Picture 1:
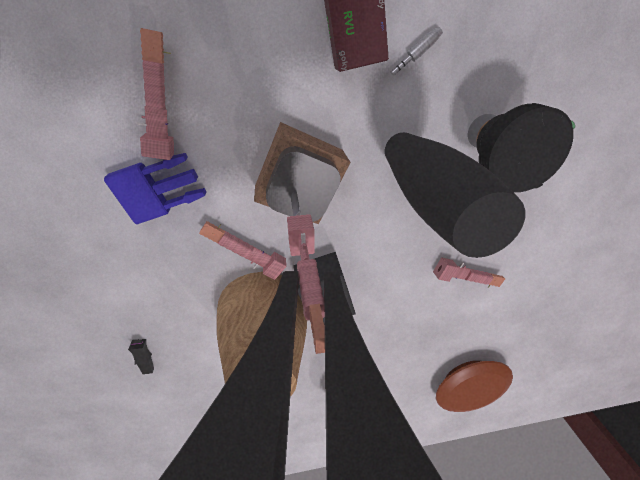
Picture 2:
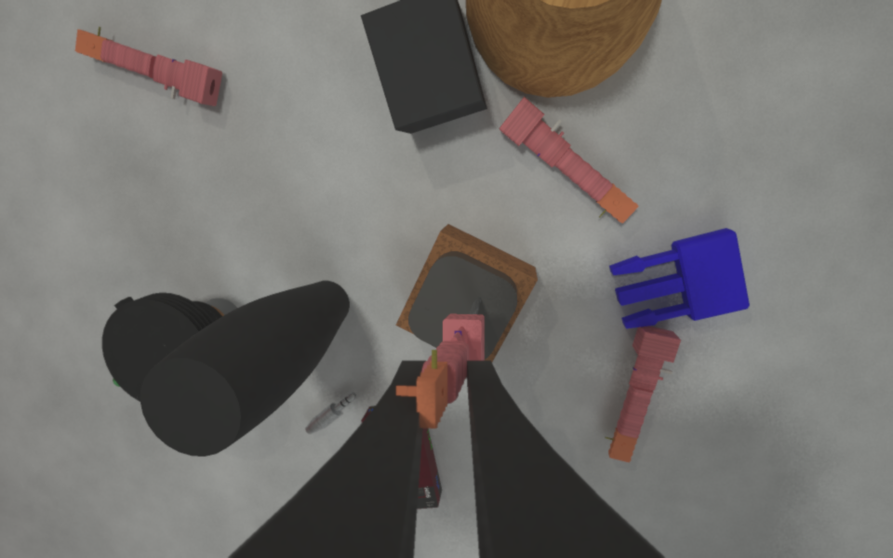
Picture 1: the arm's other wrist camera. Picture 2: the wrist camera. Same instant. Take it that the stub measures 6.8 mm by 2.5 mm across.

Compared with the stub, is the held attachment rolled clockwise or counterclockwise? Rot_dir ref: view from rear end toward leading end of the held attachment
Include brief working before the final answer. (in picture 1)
Across its leading end, its midline runs from (287, 229) to (311, 226)
Matched to the stub, that would run from (288, 224) to (310, 231)
So it's rolled about 27° counterclockwise
Answer: counterclockwise

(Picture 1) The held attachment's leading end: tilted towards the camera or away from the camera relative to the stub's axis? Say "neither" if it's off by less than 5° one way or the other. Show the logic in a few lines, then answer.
If it were straight, the held attachment would be seen about 30° from end-on
It's seen about 39° from end-on
Its rear end leans 39 - 30 = 9° away from the camera, so its leading end points towards the camera
Answer: towards

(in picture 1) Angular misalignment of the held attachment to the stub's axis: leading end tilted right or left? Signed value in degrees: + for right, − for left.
-1

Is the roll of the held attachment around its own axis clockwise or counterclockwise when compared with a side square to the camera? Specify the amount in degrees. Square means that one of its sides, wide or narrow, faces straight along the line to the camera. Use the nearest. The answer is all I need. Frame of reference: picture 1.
clockwise, 6°
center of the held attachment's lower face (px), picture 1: (299, 228)
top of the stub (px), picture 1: (297, 217)
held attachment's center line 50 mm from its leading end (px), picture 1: (314, 309)
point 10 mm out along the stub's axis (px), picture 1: (298, 226)
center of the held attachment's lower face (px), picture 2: (466, 338)
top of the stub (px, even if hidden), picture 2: (469, 327)
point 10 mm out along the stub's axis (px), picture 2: (467, 337)
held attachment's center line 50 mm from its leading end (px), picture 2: (439, 381)
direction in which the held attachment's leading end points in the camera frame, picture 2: [0.16, -0.08, 0.98]
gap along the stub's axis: 11.4 mm
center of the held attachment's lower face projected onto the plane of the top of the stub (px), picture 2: (469, 327)
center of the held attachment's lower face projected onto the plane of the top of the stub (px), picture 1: (297, 217)
